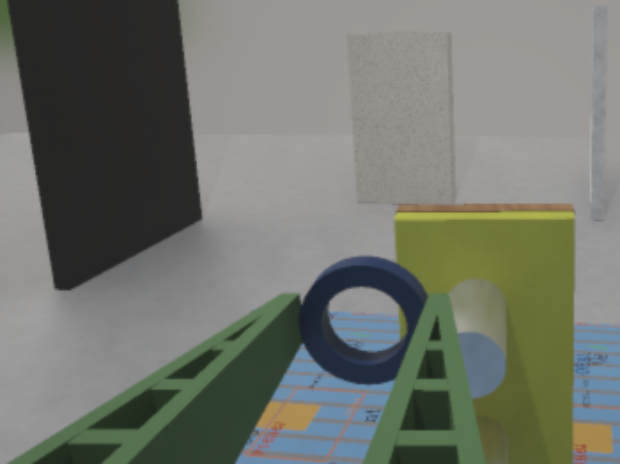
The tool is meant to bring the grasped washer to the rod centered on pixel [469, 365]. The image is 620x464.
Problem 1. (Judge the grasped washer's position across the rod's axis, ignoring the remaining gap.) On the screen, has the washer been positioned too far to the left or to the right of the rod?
It has been positioned too far to the left.
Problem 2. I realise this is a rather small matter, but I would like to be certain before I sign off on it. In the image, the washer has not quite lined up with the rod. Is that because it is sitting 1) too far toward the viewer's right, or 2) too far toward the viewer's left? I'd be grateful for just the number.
2
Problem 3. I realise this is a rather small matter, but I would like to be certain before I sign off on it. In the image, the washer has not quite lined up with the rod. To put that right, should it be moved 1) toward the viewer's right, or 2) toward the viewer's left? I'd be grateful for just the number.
1
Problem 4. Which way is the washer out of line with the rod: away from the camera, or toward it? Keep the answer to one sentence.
It is out of line toward the camera.
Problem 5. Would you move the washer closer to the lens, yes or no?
No
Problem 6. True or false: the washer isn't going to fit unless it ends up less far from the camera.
False
